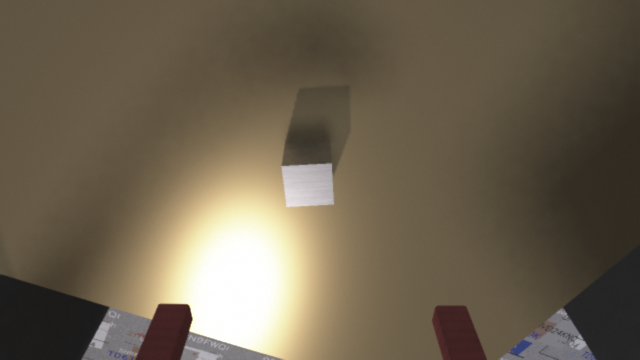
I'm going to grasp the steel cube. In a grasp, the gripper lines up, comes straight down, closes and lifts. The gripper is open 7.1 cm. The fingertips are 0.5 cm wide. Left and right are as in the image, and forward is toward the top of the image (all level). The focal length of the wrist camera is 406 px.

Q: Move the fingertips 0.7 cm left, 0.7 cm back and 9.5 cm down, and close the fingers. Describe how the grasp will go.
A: It's held firmly, and lifts cleanly.
